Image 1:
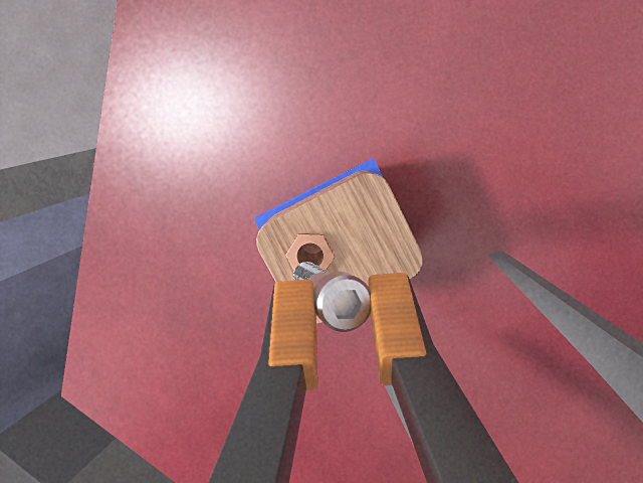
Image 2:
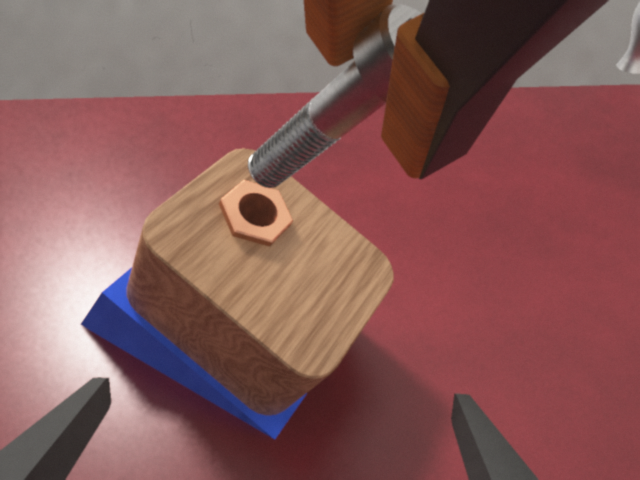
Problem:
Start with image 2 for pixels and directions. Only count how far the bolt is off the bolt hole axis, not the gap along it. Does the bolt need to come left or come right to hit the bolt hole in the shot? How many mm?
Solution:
Right, 3.1 mm
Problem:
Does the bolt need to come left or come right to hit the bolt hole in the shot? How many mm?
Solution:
Right, 3.1 mm
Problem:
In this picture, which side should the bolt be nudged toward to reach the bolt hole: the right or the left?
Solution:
It should be nudged toward the right.
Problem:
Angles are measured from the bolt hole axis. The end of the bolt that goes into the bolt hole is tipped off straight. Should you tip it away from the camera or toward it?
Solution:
toward
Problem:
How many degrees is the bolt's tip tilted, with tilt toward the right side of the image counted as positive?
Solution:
-14°
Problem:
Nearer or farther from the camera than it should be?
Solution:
nearer
